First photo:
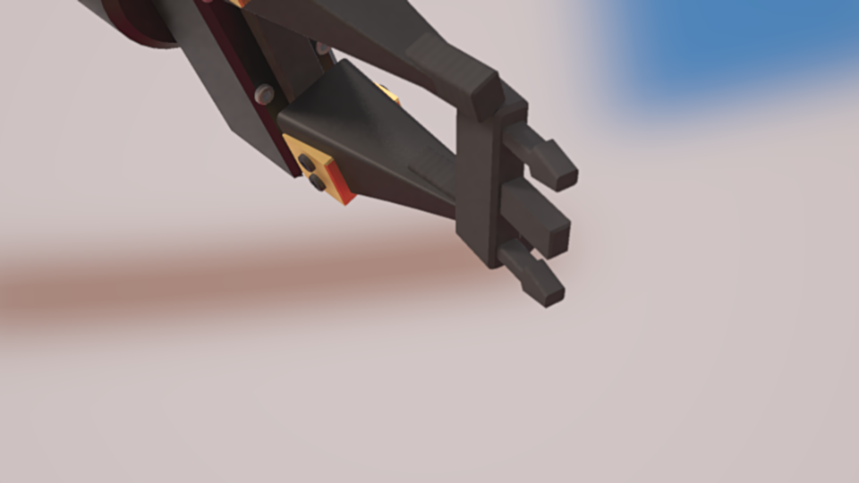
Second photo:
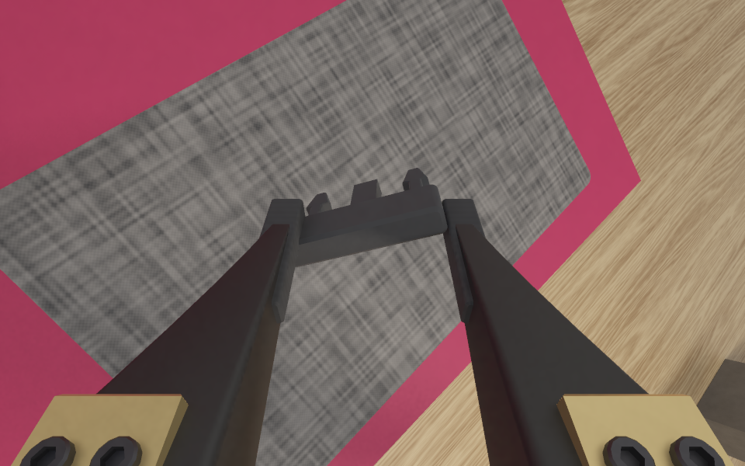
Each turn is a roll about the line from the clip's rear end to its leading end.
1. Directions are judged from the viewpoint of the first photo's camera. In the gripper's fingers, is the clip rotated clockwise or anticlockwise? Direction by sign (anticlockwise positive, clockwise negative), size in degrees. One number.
-17

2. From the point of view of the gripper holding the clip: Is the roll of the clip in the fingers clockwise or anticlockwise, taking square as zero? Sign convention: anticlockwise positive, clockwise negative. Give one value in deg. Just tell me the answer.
17

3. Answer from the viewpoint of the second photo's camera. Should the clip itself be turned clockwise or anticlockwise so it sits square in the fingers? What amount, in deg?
Clockwise, 17°
